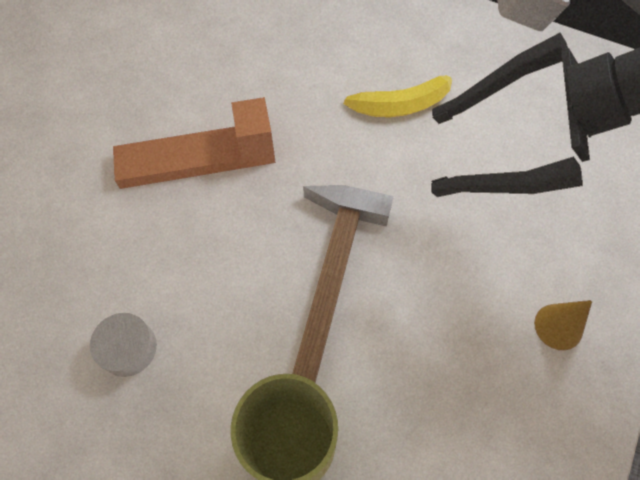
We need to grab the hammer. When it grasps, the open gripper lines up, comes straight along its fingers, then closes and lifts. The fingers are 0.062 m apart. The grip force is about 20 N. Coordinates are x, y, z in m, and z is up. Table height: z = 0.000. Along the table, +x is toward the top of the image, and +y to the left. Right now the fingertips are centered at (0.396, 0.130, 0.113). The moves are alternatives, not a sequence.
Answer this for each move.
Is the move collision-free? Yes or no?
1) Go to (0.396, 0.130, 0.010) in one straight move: Yes
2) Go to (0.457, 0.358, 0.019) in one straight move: No
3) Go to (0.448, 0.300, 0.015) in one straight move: No
